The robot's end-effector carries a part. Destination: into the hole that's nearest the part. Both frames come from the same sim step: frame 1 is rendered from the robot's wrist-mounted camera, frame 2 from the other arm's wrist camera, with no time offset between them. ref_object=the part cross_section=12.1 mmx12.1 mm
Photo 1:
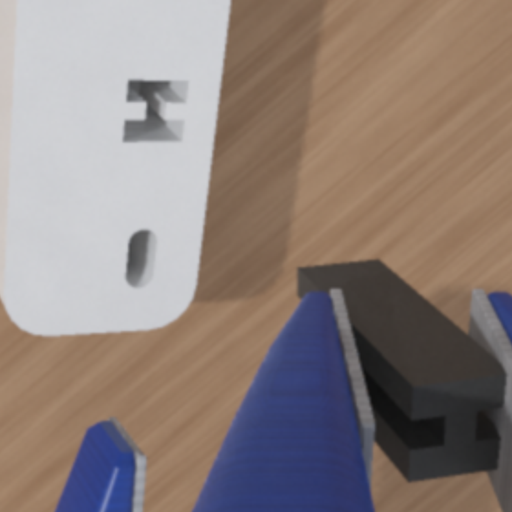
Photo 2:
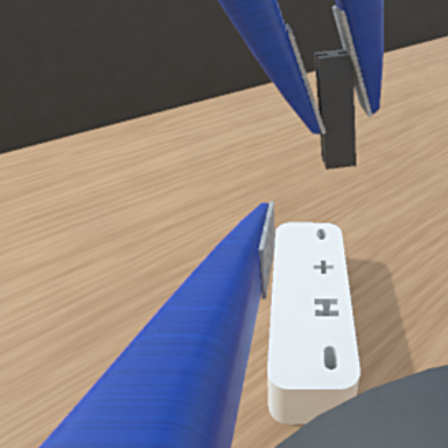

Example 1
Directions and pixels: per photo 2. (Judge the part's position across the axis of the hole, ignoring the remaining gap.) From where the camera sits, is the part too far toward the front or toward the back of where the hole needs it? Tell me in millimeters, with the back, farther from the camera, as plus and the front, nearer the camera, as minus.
-1.1 mm

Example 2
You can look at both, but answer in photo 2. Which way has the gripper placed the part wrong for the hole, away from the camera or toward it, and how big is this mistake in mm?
Toward the camera, 1.1 mm.

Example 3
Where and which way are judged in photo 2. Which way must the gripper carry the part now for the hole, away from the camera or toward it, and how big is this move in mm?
Away from the camera, 1.1 mm.

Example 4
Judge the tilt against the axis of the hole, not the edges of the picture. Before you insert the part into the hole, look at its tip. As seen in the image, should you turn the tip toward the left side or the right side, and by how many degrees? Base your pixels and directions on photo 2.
The left side, 7 degrees

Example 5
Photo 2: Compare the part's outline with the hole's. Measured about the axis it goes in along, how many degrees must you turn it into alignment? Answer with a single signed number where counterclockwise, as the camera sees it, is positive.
-6 degrees

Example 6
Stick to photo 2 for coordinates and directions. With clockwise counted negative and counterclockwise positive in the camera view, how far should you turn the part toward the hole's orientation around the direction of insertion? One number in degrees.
-6°

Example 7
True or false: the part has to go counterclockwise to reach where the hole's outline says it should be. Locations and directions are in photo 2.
False.

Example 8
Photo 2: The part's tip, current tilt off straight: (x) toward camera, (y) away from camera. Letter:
x
